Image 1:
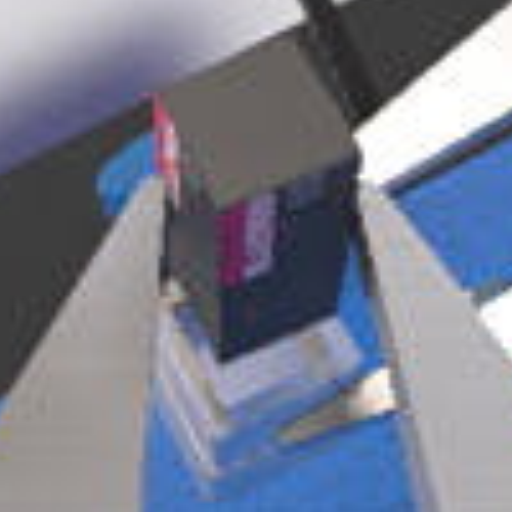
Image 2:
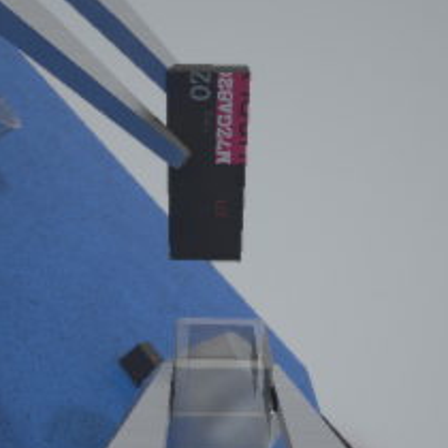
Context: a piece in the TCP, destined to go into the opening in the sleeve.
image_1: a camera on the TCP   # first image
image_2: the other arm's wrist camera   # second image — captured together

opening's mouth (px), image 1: (249, 329)
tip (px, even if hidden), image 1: (250, 287)
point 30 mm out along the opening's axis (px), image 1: (252, 249)
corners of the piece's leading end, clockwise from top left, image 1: (168, 260), (277, 215), (333, 315), (220, 365)
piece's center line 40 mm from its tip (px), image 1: (255, 148)
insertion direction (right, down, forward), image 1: [0.02, 0.59, 0.81]
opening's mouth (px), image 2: (221, 341)
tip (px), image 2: (206, 248)
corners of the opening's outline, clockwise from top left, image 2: (189, 324), (252, 324), (258, 360), (187, 359)
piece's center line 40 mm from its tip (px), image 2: (209, 98)
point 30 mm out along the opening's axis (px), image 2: (225, 250)
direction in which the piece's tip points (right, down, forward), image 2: [-0.02, 0.87, 0.49]
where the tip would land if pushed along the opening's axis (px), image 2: (205, 335)
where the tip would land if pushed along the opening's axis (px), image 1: (246, 363)
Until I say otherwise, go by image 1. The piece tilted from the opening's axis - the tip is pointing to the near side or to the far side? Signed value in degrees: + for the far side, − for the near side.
0.0
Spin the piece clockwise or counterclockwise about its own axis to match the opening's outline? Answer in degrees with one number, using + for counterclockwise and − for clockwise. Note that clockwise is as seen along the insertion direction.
3.0
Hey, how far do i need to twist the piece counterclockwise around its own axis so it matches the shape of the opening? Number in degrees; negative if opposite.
3.0
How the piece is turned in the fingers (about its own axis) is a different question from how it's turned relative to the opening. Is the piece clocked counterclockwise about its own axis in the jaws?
yes
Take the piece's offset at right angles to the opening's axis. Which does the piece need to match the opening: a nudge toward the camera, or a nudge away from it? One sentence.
It needs a nudge away from the camera.
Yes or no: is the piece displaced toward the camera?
Yes
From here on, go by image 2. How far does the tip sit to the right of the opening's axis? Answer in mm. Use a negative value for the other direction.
-5
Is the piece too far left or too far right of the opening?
left
